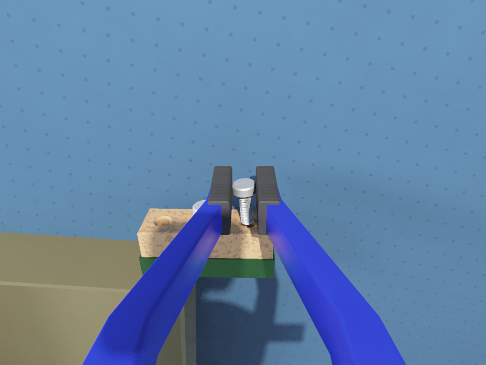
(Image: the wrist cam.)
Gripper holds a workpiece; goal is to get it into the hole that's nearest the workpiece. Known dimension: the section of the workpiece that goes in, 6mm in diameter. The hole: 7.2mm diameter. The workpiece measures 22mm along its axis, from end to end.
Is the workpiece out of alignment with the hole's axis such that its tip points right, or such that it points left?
right
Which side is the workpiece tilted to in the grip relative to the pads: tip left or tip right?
right
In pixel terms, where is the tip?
(247, 221)
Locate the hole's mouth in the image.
(248, 222)
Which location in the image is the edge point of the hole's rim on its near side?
(248, 226)
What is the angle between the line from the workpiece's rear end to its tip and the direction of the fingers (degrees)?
90°
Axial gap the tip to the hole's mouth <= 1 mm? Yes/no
yes
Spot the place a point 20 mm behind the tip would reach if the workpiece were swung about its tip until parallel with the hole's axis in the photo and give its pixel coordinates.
(247, 186)
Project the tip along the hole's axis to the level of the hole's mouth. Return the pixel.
(247, 222)
